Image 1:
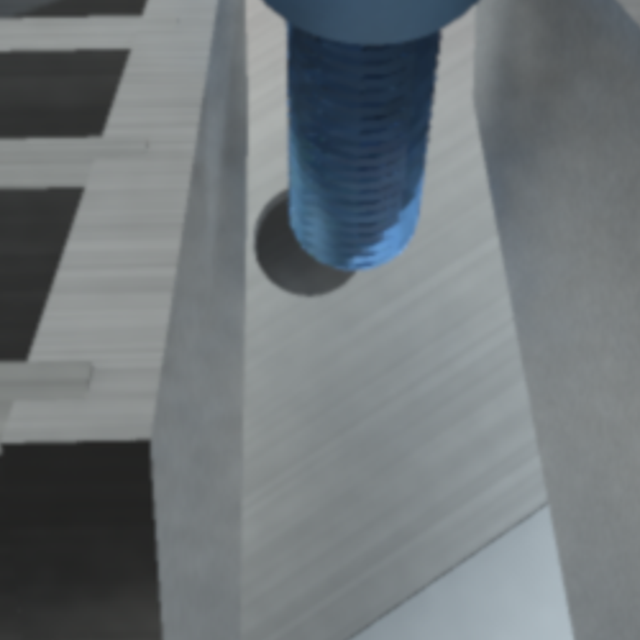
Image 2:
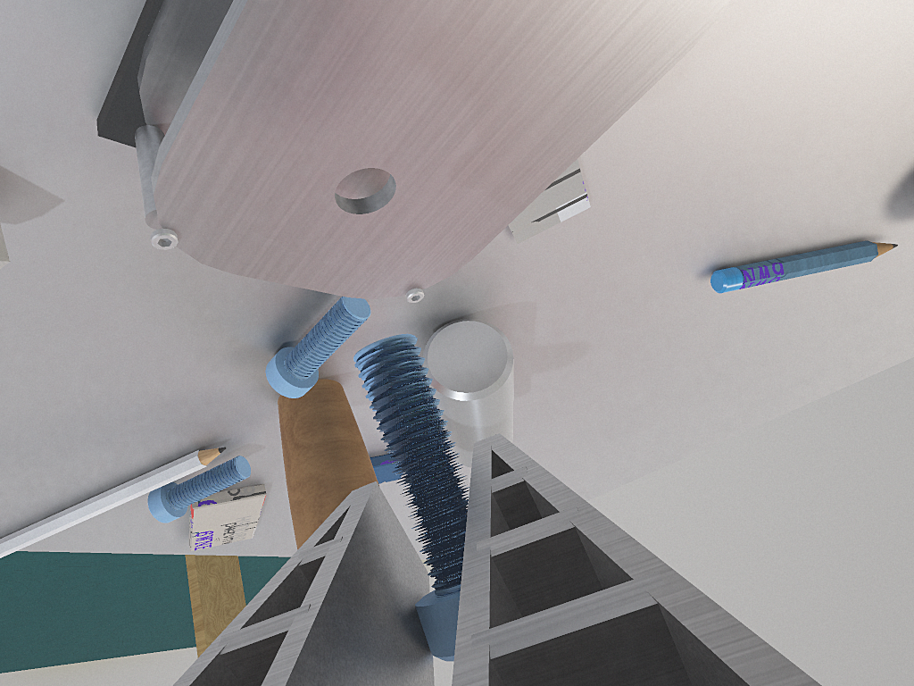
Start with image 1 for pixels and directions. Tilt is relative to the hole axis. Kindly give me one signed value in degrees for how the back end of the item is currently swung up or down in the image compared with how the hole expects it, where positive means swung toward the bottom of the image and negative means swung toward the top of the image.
-15°

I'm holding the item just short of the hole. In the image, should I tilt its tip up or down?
Up

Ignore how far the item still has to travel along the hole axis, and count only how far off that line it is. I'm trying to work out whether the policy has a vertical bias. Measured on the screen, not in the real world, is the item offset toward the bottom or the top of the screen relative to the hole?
Bottom

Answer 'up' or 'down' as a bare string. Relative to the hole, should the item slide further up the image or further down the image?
up

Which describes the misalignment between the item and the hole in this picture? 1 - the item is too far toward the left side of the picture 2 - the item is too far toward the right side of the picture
2
